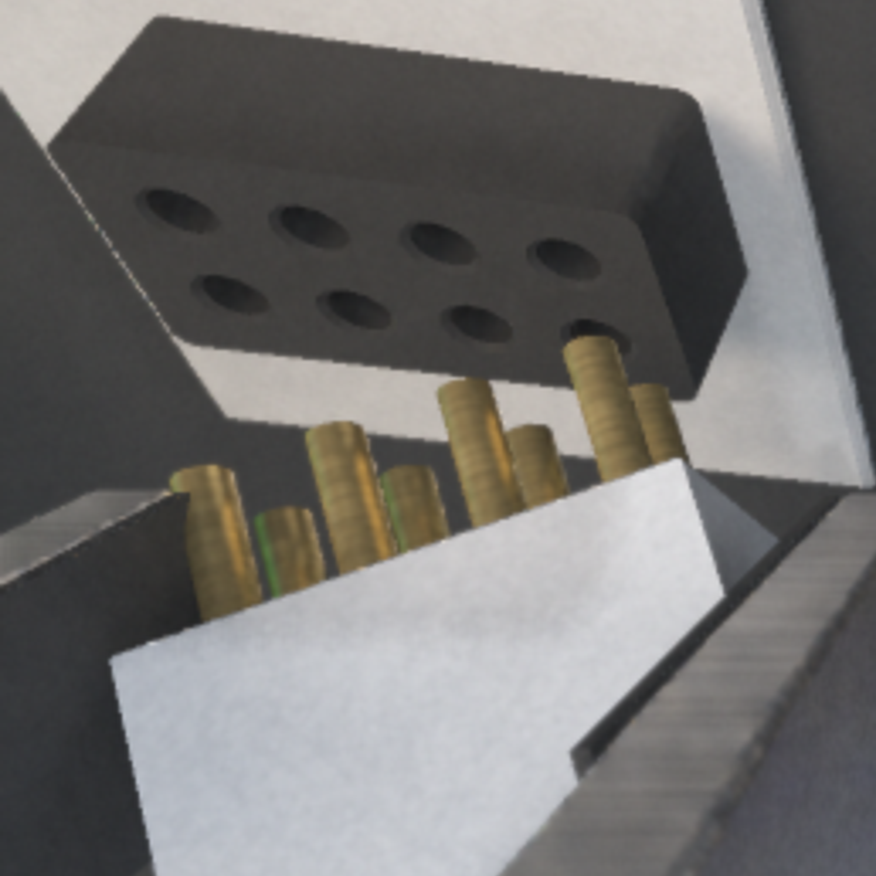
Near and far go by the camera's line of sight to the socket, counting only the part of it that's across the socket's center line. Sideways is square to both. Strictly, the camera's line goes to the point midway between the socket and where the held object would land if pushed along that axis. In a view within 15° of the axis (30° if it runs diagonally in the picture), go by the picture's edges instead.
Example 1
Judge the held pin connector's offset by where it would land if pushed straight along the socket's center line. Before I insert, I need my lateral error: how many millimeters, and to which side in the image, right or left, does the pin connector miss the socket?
6.1 mm, right
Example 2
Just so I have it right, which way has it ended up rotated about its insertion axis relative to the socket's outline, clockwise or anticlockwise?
Anticlockwise
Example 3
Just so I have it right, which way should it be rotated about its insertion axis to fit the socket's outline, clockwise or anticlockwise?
Clockwise
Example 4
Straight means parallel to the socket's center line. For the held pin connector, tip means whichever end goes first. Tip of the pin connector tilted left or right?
Left
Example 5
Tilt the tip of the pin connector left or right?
Right
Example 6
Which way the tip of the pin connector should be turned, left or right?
It should be turned to the right.
